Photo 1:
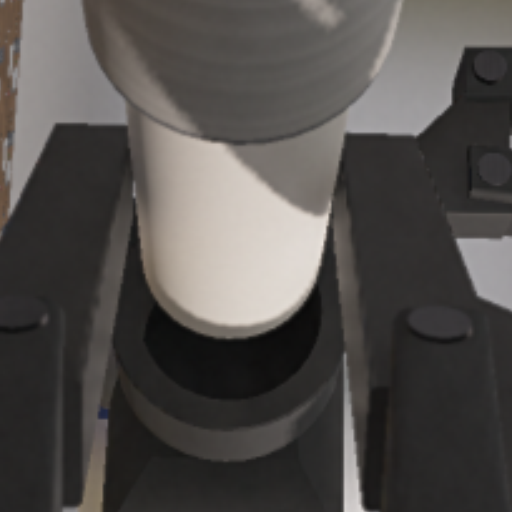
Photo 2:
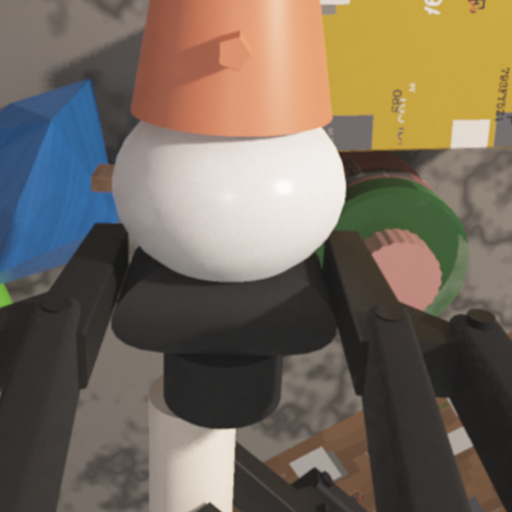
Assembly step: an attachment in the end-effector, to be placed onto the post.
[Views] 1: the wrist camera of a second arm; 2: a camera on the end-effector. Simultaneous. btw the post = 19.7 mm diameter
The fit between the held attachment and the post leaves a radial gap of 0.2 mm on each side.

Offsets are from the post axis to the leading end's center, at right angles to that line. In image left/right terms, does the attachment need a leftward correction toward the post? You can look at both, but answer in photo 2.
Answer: Yes
